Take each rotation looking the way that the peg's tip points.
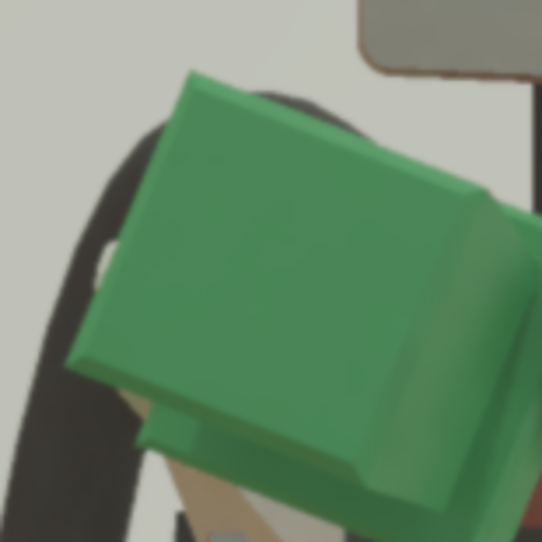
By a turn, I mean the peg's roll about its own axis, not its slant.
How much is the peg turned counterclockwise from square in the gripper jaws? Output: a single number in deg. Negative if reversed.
19
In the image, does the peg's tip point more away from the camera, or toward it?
Toward
